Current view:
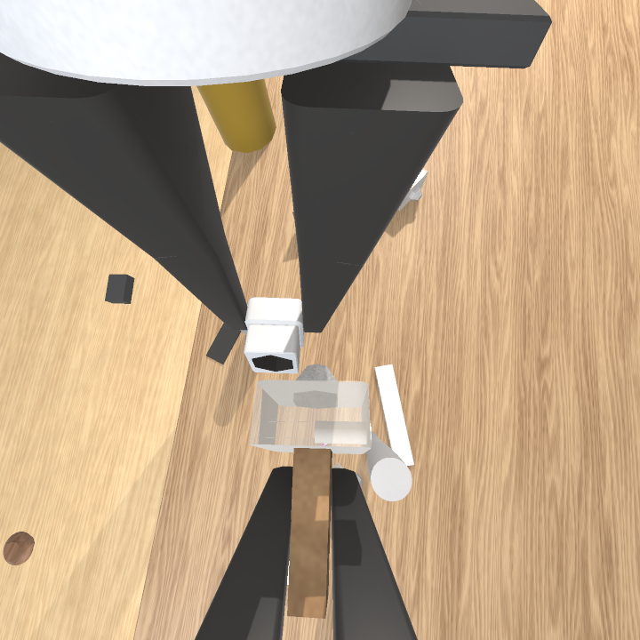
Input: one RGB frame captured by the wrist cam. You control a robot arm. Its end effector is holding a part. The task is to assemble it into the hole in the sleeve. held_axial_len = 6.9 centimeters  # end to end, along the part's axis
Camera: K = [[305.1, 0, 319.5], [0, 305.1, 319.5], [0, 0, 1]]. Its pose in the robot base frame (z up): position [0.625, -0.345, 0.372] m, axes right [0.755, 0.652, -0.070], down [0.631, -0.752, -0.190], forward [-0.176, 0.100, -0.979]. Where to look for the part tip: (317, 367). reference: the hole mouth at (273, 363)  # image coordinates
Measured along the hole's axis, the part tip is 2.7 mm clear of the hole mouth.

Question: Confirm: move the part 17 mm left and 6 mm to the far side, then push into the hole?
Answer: Not yet. Swing the part's tail end 4° to the near side, pivoting on its leading end. Twist it 5° clockwise, as seen from its tail end. Then make that move, and push it straight in.
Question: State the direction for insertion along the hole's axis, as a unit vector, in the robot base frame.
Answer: [-0.61, 0.72, -0.32]
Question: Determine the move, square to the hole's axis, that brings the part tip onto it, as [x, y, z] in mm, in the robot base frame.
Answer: [-13.1, -12.5, -3.2]
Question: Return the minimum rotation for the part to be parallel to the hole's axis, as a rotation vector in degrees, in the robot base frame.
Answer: [-3, -2, 0]
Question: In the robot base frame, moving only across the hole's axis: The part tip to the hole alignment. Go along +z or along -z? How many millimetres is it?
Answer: 3 mm -z
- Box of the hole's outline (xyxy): [251, 355, 293, 371]
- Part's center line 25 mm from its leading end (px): (315, 437)
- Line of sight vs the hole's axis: 69°
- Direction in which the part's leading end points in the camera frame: [0.03, -0.90, 0.44]
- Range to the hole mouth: 12.4 cm
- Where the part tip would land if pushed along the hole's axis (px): (317, 360)
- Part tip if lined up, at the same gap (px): (272, 370)
